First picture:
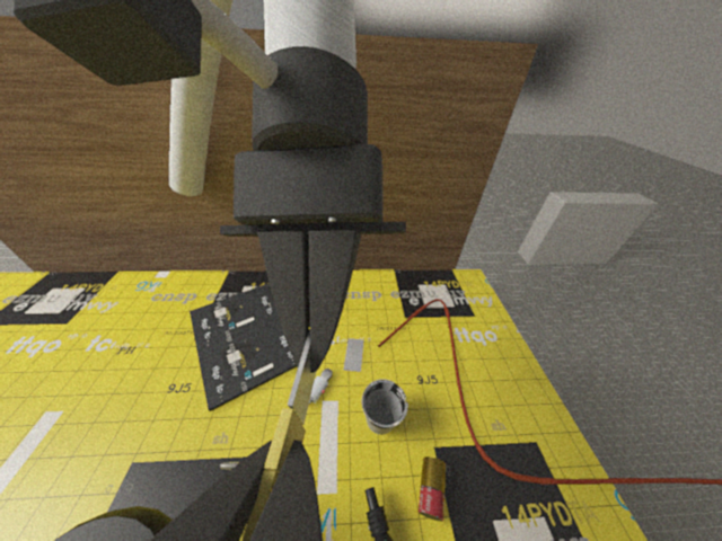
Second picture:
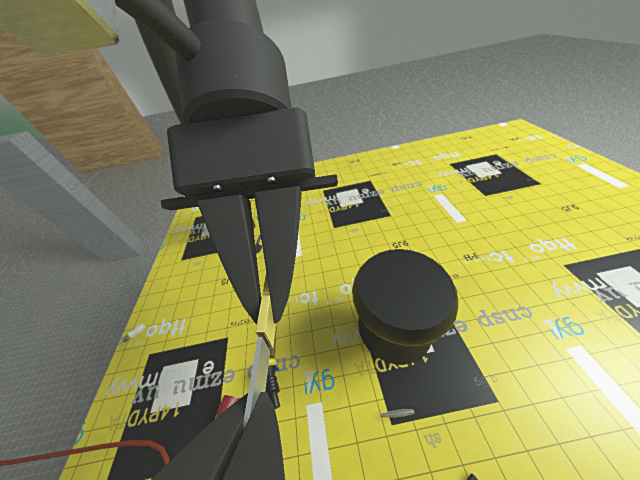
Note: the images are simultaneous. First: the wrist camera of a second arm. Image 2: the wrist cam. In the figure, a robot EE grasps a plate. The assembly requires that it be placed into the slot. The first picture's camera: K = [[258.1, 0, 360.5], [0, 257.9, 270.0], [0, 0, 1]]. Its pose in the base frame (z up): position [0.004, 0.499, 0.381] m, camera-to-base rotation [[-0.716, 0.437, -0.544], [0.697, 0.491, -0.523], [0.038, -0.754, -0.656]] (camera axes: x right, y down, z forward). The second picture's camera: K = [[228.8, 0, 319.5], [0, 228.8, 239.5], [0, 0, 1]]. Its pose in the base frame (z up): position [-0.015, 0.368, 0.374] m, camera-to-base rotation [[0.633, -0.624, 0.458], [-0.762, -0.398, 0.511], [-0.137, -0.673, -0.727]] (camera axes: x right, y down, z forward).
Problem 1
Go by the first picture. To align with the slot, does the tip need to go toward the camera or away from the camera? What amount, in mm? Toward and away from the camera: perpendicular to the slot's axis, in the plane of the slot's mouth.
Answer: 0.0 mm
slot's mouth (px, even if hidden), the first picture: (294, 420)
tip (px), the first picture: (296, 415)
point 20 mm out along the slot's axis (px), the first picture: (304, 383)
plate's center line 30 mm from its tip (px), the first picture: (309, 364)
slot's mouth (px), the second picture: (264, 340)
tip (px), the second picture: (264, 344)
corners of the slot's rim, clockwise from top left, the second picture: (257, 332), (263, 332), (271, 347), (266, 347)
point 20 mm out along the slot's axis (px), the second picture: (259, 377)
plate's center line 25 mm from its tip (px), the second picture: (257, 391)
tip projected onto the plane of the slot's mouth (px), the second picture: (264, 340)
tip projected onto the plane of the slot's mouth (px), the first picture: (294, 420)
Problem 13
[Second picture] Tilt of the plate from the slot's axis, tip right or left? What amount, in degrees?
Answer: 0°
